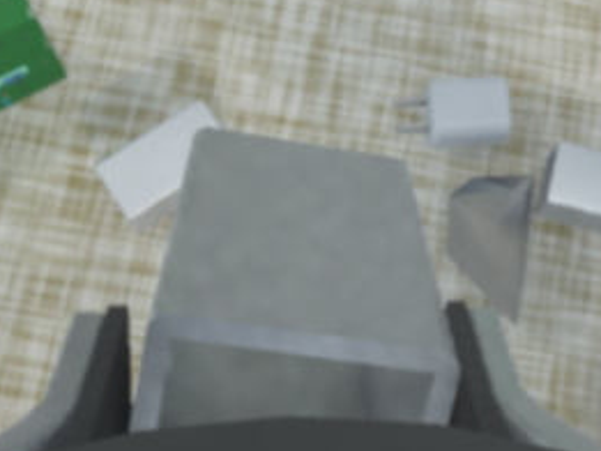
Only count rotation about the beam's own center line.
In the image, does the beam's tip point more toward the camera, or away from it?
away
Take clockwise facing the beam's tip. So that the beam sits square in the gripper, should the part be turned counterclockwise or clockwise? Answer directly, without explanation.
clockwise
